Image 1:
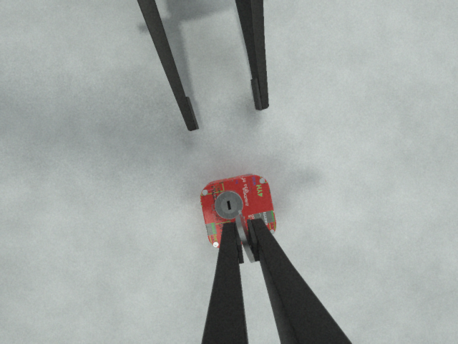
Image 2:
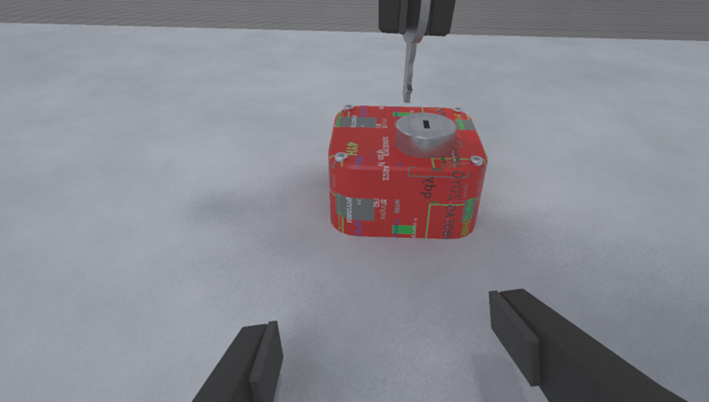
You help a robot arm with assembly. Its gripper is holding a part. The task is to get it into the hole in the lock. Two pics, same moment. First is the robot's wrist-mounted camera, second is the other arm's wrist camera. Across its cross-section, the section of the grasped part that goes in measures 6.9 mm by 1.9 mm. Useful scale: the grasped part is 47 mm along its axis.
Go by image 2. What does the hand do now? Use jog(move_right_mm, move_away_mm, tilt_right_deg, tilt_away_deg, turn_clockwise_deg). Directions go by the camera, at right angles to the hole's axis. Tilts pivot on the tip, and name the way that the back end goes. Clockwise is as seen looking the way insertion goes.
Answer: jog(7.9, -3.7, 0, -13, 10)
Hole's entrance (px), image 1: (229, 205)
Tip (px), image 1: (240, 210)
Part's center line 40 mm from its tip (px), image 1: (247, 244)
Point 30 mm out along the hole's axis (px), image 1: (230, 215)
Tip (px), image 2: (406, 102)
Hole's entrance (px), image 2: (426, 124)
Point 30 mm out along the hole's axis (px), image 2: (434, 41)
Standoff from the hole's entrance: 7 mm
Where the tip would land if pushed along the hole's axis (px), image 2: (405, 118)
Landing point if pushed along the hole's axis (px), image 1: (239, 208)
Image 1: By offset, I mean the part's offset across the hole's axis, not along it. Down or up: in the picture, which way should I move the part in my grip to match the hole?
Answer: up
